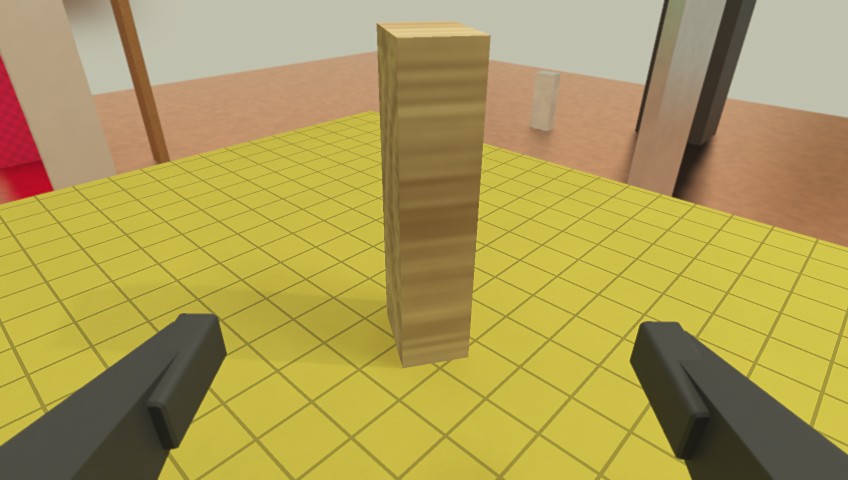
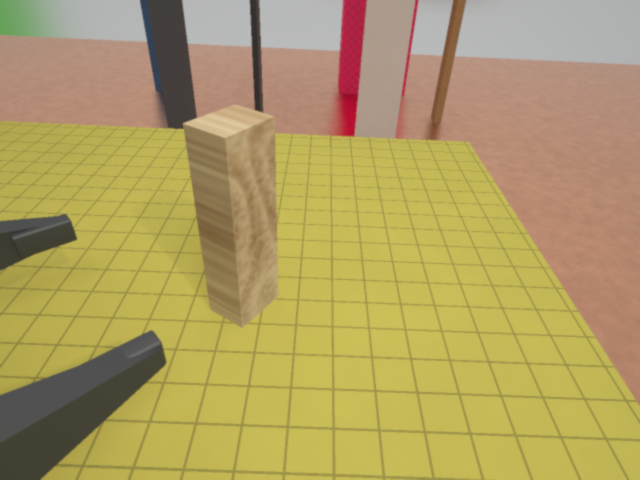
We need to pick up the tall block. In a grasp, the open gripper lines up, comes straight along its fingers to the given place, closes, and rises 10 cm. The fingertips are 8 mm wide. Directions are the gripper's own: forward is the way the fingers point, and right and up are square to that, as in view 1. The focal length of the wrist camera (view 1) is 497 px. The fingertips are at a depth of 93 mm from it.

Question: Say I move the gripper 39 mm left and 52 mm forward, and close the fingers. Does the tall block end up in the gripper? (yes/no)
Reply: no
